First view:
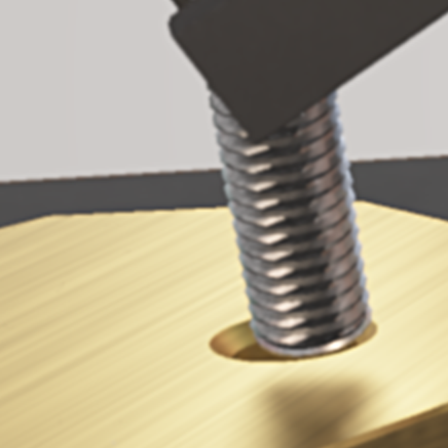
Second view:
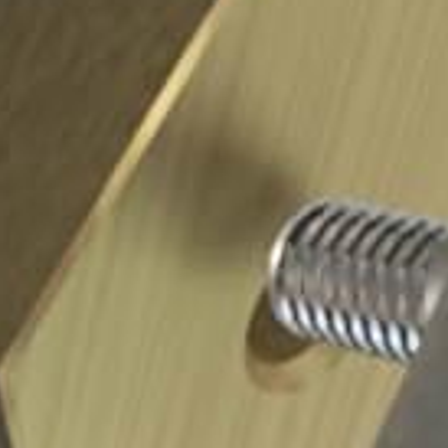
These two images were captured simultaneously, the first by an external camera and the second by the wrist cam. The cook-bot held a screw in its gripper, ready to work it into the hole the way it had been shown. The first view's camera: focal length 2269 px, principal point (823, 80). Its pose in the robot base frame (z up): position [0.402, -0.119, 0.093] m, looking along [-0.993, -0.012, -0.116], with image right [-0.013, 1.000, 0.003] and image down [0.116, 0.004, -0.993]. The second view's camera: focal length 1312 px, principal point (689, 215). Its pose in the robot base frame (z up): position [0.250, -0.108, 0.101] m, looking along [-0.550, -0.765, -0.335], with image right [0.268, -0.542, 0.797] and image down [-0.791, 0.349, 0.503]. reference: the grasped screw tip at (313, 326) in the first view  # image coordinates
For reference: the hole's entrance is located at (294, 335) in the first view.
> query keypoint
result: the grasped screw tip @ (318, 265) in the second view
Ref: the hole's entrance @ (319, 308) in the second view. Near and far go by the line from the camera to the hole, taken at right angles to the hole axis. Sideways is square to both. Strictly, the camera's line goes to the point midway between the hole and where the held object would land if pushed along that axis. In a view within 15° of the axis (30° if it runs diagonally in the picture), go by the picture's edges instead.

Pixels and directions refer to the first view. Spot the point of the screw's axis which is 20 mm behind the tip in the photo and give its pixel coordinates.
(283, 152)
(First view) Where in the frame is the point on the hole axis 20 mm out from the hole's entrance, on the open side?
(279, 148)
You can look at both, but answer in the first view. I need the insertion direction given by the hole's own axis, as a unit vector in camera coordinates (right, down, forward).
[0.03, 0.98, 0.21]
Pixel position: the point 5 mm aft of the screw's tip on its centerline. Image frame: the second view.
(363, 276)
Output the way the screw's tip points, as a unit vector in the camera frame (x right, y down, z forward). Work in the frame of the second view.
[-0.86, -0.17, 0.48]
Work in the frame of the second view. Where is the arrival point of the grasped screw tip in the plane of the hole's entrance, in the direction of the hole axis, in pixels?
(285, 246)
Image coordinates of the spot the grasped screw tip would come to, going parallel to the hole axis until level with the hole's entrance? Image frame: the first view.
(316, 362)
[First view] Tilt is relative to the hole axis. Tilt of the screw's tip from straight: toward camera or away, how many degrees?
Away, 15°
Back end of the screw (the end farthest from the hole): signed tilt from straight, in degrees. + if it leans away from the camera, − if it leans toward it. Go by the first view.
-15°
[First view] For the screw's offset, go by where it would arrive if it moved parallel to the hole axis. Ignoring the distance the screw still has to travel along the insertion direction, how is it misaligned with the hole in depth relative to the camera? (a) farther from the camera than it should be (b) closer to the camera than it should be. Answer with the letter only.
b
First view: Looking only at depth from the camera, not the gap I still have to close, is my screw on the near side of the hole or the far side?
It's on the near side.
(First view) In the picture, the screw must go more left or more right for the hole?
More left
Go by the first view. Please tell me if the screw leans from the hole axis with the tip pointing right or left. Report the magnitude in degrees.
Right, 5°
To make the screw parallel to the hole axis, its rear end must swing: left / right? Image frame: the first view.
Right
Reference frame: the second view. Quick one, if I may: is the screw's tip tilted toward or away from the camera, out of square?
Away
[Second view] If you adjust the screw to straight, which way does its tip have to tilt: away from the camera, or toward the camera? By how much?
Toward the camera, 11 degrees
